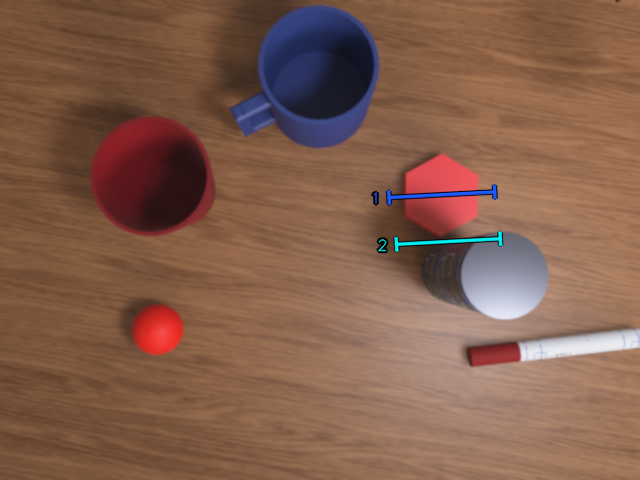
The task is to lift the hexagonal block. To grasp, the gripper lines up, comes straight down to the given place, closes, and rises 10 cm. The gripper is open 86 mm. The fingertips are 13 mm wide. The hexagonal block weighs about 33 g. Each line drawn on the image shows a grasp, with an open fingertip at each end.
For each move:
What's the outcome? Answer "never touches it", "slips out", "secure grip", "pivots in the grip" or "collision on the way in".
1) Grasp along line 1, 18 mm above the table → never touches it
